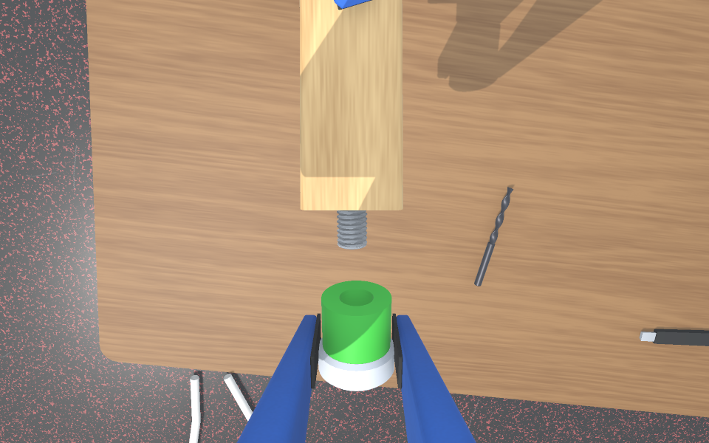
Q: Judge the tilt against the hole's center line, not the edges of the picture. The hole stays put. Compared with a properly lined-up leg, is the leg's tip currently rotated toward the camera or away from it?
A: The tip is rotated 5° toward the camera.
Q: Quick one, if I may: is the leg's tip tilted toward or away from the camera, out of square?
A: Toward
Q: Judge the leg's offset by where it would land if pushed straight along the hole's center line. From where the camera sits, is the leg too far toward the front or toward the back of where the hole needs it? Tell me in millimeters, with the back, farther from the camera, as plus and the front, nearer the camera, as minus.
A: +13.9 mm
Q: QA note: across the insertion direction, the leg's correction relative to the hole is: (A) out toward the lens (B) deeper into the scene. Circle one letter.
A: A
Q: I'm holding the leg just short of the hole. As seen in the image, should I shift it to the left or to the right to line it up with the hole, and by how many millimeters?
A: To the right, 1.4 mm
